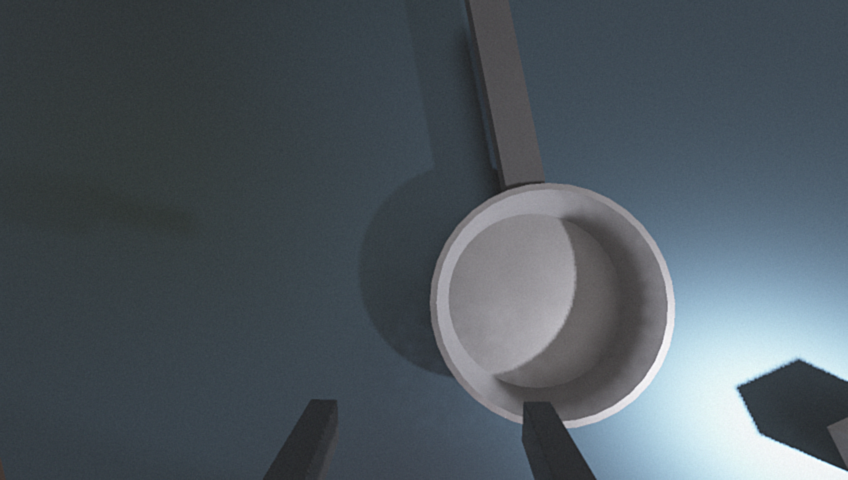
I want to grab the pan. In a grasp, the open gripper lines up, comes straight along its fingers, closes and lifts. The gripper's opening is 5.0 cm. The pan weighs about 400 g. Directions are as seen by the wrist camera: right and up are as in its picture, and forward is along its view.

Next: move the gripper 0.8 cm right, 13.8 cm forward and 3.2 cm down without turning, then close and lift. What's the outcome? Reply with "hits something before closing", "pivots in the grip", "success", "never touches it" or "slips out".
hits something before closing
